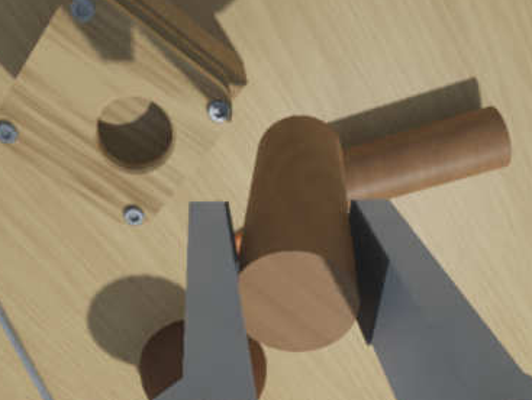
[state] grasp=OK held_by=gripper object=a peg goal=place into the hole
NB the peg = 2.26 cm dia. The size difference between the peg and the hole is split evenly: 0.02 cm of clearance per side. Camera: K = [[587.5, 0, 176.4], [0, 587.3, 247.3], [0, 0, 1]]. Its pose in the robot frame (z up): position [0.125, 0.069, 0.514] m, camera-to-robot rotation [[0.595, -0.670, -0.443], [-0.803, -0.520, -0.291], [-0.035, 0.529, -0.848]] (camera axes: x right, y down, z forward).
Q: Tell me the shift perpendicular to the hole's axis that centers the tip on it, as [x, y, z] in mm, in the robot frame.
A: [-27.7, 37.2, 0.0]
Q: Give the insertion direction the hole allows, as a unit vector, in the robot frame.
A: [0.00, 0.00, -1.00]
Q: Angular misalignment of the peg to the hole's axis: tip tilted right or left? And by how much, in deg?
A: right, 9°
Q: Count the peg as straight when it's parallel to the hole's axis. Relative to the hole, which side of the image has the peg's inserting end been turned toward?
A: Right
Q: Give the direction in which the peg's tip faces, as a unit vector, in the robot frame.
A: [0.10, -0.11, -0.99]
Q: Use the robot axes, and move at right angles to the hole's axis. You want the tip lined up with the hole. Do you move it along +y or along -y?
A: +y
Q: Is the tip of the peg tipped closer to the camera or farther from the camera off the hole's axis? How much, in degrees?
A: 0°
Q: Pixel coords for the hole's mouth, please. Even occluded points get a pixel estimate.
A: (133,135)
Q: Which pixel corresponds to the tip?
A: (298,154)
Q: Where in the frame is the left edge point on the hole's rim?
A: (95,137)
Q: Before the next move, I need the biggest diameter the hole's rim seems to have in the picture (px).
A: 78 px
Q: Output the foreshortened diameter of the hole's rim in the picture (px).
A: 73 px
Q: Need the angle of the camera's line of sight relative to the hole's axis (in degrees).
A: 22°
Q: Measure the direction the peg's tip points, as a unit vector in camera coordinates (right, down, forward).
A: [0.19, -0.53, 0.83]
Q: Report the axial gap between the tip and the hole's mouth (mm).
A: 13 mm
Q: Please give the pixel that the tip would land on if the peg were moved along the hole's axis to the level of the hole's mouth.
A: (292,137)
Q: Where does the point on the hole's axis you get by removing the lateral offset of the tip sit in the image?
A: (129,153)
